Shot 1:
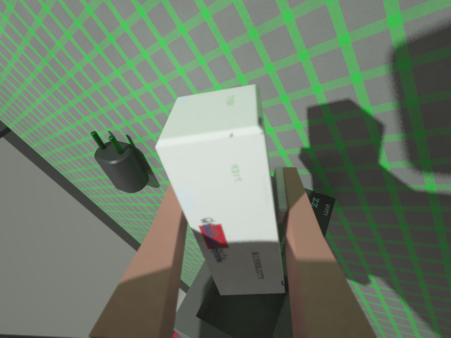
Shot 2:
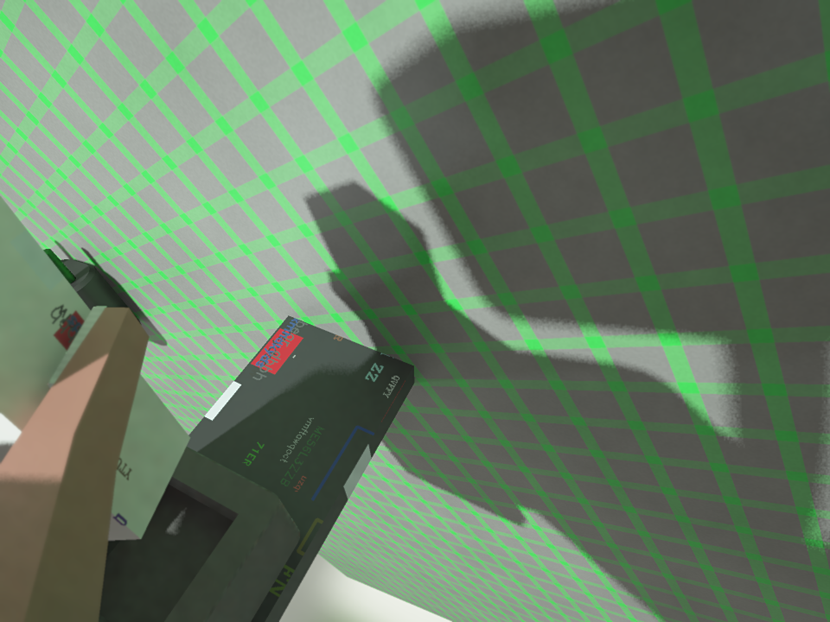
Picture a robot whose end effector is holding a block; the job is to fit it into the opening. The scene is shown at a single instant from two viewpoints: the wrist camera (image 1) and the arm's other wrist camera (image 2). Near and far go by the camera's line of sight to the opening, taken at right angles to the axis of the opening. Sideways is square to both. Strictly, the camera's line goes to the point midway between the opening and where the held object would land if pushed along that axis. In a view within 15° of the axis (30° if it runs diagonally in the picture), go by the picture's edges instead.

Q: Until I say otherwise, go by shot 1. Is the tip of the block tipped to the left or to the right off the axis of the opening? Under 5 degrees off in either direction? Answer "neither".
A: Right
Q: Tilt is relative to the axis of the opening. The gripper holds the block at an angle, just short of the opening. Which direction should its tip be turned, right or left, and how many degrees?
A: Left, 12.7 degrees
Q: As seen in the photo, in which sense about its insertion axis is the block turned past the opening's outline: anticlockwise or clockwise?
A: anticlockwise
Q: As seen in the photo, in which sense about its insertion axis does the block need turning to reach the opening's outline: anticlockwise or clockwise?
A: clockwise
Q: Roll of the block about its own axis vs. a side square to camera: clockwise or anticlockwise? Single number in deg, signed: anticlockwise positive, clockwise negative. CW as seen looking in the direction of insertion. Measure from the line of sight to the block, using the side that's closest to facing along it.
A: -12.4
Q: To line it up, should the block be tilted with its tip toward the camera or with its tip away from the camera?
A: Tilt it 8.8° with its tip away from the camera.
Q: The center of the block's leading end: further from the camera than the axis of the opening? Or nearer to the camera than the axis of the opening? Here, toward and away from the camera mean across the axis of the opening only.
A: Further
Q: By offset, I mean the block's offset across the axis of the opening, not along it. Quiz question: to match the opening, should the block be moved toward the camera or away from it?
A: Toward it
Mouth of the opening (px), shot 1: [246, 297]
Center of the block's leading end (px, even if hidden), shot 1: [252, 266]
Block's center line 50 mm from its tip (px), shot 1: [220, 142]
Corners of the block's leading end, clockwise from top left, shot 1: [227, 245], [277, 241], [282, 291], [224, 293]
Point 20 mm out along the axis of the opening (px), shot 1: [248, 279]
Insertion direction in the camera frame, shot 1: [0.02, 0.64, 0.77]
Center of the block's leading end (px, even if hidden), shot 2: [121, 489]
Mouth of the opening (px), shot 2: [140, 546]
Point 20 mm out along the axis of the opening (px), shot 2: [88, 513]
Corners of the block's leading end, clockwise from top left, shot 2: [105, 450], [186, 444], [141, 536], [48, 540]
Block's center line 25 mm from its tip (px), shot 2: [28, 399]
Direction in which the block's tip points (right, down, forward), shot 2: [0.20, 0.76, 0.62]
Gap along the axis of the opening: 15.8 mm
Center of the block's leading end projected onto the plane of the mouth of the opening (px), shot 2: [157, 517]
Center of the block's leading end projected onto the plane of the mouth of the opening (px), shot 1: [249, 281]
